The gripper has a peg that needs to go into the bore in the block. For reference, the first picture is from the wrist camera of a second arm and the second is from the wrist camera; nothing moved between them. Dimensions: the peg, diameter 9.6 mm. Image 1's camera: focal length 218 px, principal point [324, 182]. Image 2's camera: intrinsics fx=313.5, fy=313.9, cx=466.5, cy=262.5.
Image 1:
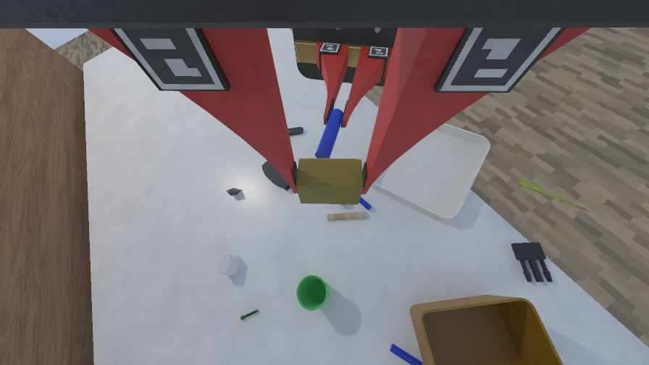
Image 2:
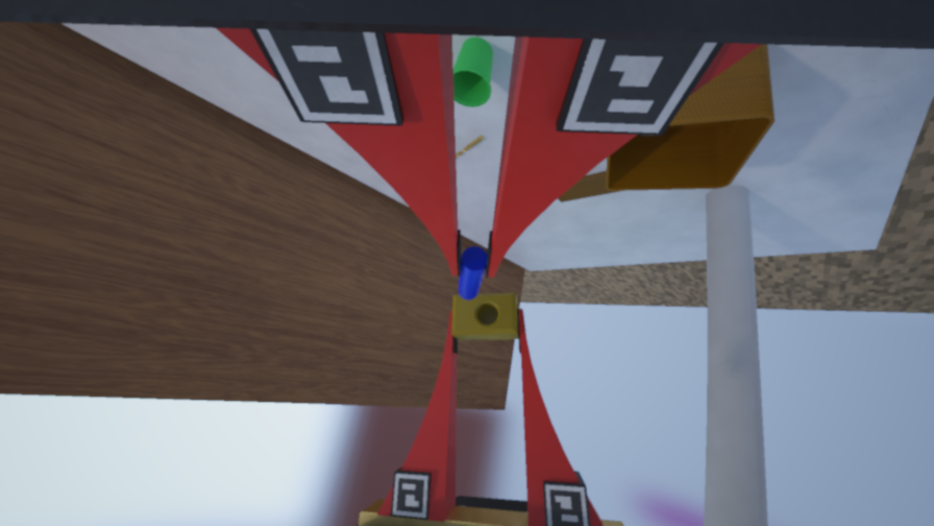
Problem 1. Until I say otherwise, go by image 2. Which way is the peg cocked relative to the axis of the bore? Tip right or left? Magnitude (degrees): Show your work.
Tip at [468, 290]
30 mm back along its center line: [472, 267]
If it were straight, that would be at [453, 267]
The difference has a component of 18.9 px right
At about 2.5 px/mm, that's 18.9 / 2.5 = 7.6 mm
Its tail end leans asin(7.6 / 30) = 15° that way, so its tip points left
Answer: Left, 15°
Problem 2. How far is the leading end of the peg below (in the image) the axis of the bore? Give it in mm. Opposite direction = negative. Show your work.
Tip at [468, 290], bore at [487, 313]
Gap along the axis ≈ 13.1 mm
Pushed straight in, it lands at [473, 297]
Its miss has a component of 16.4 px up in the image
Scale that way ≈ 1.91 px/mm
Offset = 16.4 / 1.91 = 8.6 mm
Answer: -8.6
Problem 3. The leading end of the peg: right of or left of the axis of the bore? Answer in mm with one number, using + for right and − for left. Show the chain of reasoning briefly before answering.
Tip at [468, 290], bore at [487, 313]
Gap along the axis ≈ 13.1 mm
Pushed straight in, it lands at [473, 297]
Its miss has a component of 13.3 px left
Scale that way ≈ 1.94 px/mm
Offset = 13.3 / 1.94 = 6.9 mm
Answer: -6.9
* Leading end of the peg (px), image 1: [322, 156]
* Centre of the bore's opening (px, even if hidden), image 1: [333, 166]
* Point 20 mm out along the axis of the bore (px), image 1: [333, 139]
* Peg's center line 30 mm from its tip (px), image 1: [334, 122]
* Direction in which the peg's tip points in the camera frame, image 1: [-0.28, 0.84, -0.46]
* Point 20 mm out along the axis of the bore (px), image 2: [480, 302]
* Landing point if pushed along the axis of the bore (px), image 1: [321, 174]
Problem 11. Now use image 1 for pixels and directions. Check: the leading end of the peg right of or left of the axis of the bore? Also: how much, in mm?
Left, 6.9 mm
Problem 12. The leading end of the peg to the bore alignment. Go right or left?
Right
